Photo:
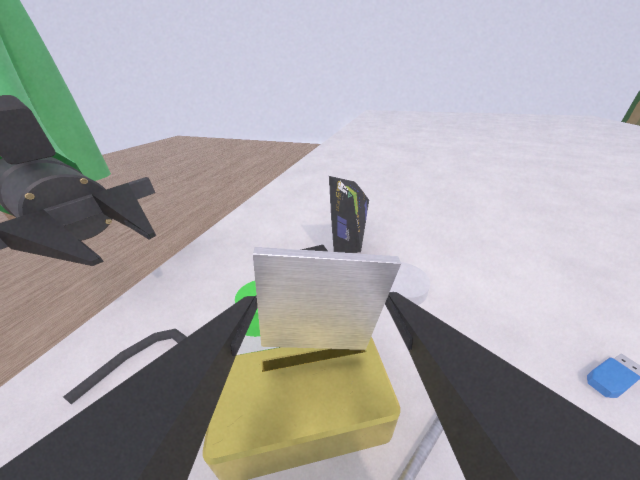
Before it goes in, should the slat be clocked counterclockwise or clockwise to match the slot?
counterclockwise
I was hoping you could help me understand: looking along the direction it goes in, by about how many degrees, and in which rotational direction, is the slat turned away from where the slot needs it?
9.4° clockwise
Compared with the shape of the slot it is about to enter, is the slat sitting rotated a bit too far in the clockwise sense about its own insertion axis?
Yes
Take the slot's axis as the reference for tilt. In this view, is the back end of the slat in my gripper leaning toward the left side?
No
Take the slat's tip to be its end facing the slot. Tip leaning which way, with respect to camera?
Away from the camera.
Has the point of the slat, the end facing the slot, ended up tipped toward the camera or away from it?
Away from it
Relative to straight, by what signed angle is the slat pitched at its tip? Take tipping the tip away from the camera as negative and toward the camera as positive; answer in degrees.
-6.0°
